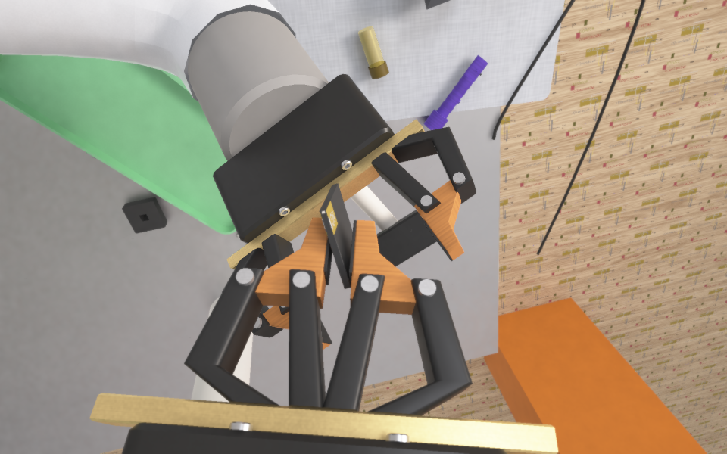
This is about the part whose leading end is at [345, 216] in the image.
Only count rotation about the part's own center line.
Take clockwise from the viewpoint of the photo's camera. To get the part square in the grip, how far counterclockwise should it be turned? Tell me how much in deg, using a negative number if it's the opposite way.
-18
